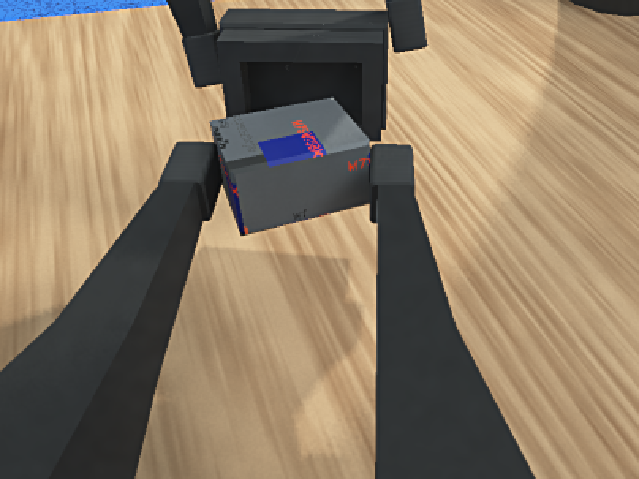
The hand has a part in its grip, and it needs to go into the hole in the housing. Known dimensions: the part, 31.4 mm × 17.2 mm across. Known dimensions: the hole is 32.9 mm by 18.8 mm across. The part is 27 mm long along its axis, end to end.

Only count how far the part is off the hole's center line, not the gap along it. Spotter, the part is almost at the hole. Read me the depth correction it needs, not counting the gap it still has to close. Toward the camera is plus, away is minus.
+5.4 mm
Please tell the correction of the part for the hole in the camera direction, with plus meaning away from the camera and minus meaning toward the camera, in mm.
-5.4 mm
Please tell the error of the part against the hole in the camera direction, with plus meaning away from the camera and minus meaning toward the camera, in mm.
+5.4 mm
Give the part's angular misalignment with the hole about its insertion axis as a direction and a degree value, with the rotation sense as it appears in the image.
anticlockwise 2.1 deg
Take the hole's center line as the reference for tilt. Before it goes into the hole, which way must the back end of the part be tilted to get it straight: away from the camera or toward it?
The back end must be tilted 9.0° away from the camera.
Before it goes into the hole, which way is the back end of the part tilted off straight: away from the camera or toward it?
The back end is tilted 9.0° toward the camera.
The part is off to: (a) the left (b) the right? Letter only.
a
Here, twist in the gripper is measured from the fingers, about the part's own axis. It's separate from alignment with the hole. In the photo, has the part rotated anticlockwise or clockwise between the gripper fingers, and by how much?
It has rotated 2.5° anticlockwise between the fingers.
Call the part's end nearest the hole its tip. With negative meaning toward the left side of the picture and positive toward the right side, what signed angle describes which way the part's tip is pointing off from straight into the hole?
-20.8°
